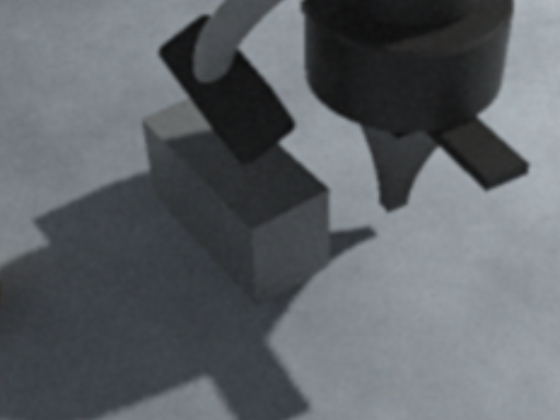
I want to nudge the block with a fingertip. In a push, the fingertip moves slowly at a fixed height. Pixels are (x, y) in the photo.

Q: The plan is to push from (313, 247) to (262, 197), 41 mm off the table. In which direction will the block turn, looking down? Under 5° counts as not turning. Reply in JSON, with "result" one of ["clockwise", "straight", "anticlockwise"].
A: {"result": "straight"}
